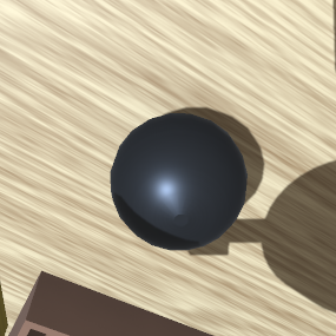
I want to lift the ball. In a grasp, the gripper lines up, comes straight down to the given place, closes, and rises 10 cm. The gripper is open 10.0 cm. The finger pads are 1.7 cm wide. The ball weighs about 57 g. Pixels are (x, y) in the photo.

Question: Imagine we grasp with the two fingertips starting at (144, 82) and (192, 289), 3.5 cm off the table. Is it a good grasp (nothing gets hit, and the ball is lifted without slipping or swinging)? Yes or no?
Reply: Yes
